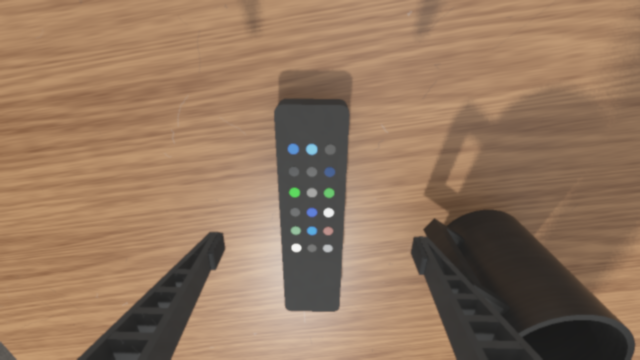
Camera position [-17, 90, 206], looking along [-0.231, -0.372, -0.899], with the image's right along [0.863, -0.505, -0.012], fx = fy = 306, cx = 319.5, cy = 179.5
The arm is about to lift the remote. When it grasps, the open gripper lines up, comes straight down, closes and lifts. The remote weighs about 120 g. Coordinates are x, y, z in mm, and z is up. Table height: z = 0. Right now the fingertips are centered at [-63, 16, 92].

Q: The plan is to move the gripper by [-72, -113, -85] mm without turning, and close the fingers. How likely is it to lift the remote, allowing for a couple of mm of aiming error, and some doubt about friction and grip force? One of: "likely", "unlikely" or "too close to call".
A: unlikely

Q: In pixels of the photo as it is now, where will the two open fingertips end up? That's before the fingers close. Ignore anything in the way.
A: [267, 303] and [362, 305]

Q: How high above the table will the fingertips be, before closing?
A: 7 mm
